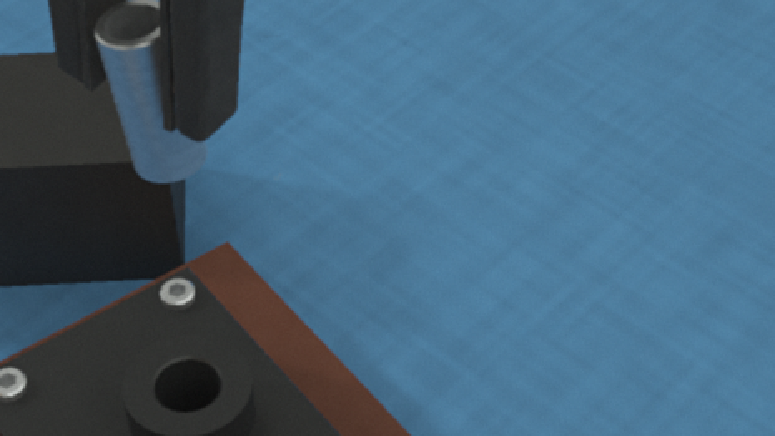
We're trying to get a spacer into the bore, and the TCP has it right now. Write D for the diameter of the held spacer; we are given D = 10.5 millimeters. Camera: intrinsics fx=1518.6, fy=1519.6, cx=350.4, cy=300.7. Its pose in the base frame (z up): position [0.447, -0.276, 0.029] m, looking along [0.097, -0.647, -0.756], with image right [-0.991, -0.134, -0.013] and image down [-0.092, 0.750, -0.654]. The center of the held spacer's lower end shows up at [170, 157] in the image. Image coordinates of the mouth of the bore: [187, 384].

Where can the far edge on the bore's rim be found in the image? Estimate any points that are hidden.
[183, 358]
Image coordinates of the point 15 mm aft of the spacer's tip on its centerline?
[147, 73]
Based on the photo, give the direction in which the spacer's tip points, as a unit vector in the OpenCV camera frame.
[0.12, 0.67, 0.73]
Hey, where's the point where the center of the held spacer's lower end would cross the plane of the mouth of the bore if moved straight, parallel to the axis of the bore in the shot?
[201, 374]
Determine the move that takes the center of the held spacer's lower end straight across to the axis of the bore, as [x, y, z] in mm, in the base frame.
[1.9, 2.3, 0.0]
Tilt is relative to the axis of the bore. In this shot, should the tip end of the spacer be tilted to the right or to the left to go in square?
It should be tilted to the left.
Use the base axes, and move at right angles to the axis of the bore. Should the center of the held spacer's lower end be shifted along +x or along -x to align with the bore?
+x
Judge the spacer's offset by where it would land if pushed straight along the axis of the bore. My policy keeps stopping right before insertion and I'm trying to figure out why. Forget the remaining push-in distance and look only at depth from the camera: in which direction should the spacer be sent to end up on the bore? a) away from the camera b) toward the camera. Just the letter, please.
b
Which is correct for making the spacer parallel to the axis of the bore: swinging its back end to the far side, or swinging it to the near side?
Near side
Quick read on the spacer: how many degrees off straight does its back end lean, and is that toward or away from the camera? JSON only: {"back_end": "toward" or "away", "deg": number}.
{"back_end": "away", "deg": 2.6}
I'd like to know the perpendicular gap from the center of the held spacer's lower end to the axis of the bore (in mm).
3.0
